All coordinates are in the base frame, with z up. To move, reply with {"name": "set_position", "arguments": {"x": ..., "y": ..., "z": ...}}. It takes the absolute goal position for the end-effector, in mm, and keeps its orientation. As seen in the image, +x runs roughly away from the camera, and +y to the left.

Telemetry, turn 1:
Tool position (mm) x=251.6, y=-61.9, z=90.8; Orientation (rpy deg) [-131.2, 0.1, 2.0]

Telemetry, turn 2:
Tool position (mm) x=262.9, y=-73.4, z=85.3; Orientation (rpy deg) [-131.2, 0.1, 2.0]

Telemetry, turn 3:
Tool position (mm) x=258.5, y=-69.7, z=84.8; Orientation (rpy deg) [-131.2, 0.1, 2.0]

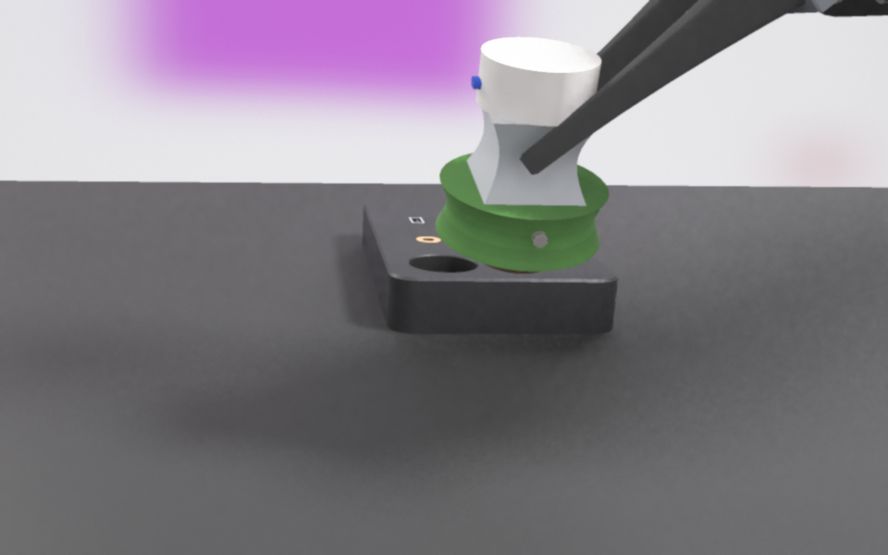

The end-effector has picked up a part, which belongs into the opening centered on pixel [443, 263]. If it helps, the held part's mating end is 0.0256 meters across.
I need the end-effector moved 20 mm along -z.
{"name": "set_position", "arguments": {"x": 258.5, "y": -69.7, "z": 64.8}}
